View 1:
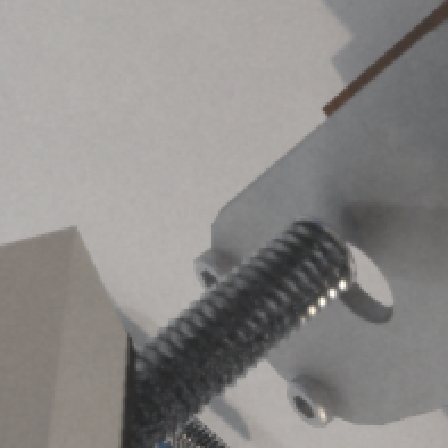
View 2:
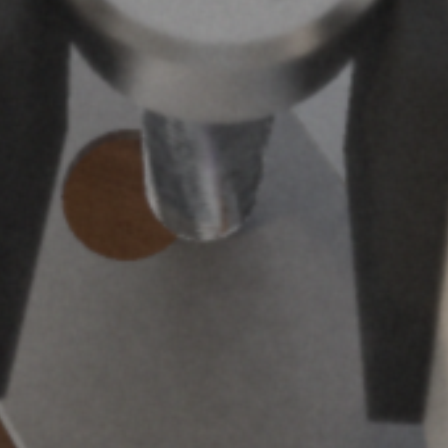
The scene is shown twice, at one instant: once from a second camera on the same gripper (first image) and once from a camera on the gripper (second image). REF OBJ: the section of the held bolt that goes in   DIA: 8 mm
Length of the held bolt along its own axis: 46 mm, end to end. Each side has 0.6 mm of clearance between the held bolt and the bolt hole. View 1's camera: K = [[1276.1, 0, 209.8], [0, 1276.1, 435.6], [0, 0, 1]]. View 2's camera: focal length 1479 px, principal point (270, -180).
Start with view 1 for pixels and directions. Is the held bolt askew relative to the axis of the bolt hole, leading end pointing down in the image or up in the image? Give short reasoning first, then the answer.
Leading end at (326, 249)
20 mm back along its center line: (162, 385)
If it were straight, that would be at (160, 379)
The difference has a component of 6.4 px down in the image
At about 11.88 px/mm, that's 6.4 / 11.88 = 0.5 mm
Its rear end leans asin(0.5 / 20) = 1° that way, so its leading end points up in the image
Answer: up
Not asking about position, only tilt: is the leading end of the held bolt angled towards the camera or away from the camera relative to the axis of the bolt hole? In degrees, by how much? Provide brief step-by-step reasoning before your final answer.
If it were straight, the held bolt would be seen about 61° from end-on
It's seen about 63° from end-on
Its rear end leans 63 - 61 = 2° away from the camera, so its leading end points towards the camera
Answer: 2 degrees towards
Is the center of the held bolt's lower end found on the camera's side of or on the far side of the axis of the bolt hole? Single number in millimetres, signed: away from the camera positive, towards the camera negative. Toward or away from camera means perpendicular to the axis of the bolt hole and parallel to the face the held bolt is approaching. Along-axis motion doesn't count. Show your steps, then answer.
View 1: leading end at (326, 249), bolt hole at (356, 282)
View 2: leading end at (202, 185), bolt hole at (128, 193)
Let g be the gap along the axis, d the offset away from view 1's camera, and s the offset downward in view 1
s ≈ -4.0 mm
In view 1 it looks 0.3 mm out along the axis: 0.88 g + 0.48 d + 0.01 s = 0.3
In view 2 it looks 5.1 mm across the axis (right is positive): -0.63 d - 0.78 s = 5.1
Solving: g = 2.1 mm, d = -3.1 mm
Answer: -3.1
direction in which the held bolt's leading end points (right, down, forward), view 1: [0.72, -0.62, 0.31]
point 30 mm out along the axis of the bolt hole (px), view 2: (134, 44)
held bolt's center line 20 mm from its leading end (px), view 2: (209, 91)
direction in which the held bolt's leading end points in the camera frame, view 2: [-0.06, 0.48, 0.87]
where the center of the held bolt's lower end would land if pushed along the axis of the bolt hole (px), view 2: (201, 192)
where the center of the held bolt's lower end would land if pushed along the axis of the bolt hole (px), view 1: (342, 237)
